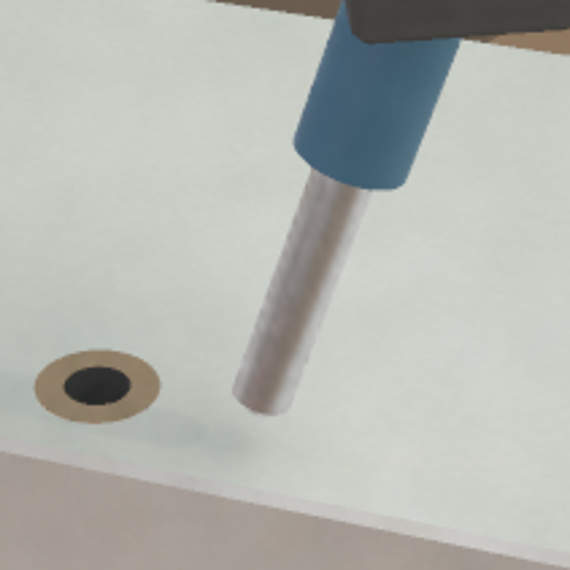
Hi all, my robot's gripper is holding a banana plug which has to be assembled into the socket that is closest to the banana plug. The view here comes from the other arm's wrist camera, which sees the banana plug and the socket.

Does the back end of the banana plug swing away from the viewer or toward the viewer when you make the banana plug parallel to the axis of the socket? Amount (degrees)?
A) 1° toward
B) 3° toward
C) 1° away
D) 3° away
B
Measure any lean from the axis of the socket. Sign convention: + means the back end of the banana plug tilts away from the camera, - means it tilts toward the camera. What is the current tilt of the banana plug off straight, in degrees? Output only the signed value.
+3
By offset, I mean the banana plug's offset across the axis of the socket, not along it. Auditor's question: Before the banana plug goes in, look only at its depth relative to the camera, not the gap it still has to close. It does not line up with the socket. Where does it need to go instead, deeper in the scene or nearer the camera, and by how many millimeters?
Deeper in the scene, 7.0 mm
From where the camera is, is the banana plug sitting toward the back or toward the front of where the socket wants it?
front
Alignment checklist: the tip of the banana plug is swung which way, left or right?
left
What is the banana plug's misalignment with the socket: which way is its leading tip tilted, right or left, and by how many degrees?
Left, 17 degrees
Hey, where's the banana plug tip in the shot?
[258, 404]
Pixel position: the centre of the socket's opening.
[97, 386]
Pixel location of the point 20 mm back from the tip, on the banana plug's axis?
[361, 128]
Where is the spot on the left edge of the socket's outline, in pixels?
[63, 386]
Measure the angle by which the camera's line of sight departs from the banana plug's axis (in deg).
60°
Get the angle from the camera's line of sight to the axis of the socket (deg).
55°
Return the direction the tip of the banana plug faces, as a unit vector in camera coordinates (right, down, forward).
[-0.29, 0.73, 0.62]
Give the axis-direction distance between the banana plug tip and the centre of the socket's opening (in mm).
3.3 mm
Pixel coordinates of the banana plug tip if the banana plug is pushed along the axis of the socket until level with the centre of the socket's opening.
[258, 445]
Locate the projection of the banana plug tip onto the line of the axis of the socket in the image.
[95, 345]
